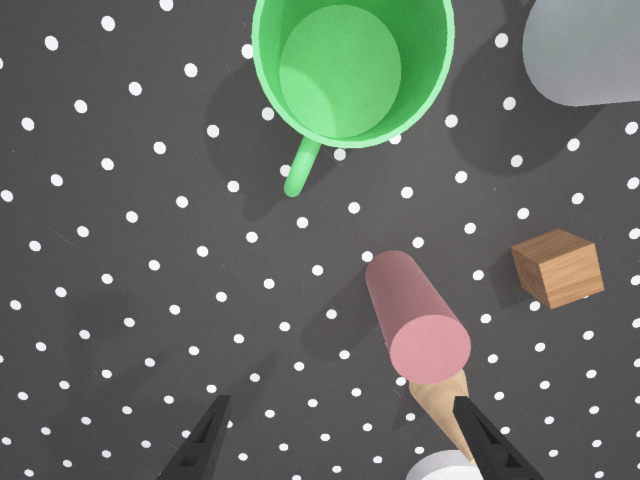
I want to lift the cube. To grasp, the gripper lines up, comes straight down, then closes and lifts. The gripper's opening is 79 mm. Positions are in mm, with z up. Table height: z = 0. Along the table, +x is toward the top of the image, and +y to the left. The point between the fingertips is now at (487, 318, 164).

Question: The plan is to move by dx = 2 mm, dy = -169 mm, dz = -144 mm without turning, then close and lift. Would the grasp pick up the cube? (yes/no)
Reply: yes
